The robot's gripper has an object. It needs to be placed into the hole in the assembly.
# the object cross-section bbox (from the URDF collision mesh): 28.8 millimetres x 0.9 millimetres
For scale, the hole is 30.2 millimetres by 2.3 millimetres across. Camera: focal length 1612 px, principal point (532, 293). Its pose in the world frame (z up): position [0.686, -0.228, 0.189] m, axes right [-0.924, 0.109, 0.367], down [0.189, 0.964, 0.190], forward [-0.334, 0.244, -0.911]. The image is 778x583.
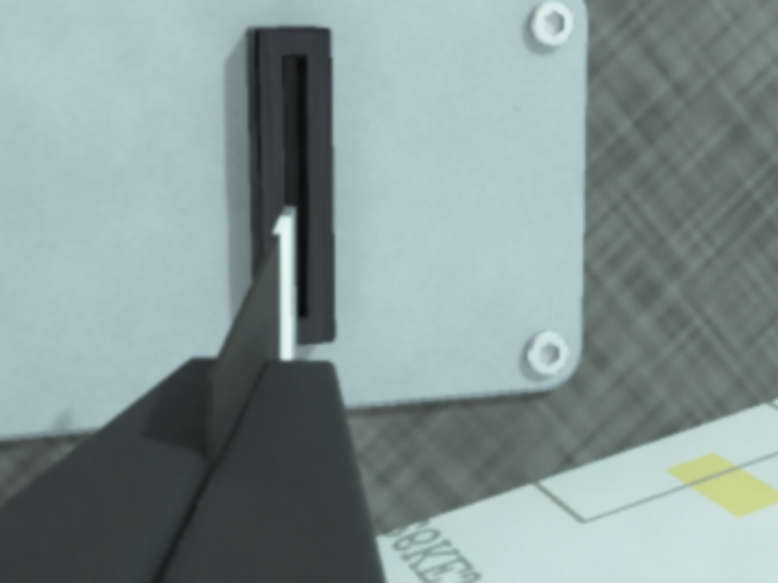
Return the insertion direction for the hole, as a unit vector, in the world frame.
[0.00, 0.00, -1.00]

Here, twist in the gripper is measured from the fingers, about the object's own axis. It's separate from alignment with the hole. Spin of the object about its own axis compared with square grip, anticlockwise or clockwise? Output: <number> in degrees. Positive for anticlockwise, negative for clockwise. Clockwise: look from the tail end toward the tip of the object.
0

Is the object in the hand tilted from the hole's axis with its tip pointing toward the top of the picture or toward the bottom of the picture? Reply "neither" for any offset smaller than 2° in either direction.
Up

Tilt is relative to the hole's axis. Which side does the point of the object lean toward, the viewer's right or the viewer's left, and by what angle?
The viewer's right, 20°

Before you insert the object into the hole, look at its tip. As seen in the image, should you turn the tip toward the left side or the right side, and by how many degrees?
The left side, 20 degrees

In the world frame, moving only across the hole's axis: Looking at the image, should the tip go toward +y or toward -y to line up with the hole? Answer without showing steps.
-y

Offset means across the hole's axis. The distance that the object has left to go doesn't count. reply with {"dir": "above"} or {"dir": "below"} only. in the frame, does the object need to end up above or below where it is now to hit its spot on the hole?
{"dir": "above"}

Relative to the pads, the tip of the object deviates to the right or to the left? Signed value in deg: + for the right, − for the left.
0

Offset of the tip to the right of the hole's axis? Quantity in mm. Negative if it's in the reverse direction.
-6.9

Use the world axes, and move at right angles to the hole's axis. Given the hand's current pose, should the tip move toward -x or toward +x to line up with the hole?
-x

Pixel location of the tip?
(291, 344)

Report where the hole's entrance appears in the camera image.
(297, 190)

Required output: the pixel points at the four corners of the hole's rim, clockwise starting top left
(284, 57), (304, 57), (308, 318), (289, 319)

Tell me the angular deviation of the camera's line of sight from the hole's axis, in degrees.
15°

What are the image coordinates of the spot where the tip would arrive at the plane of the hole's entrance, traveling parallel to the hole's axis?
(241, 297)
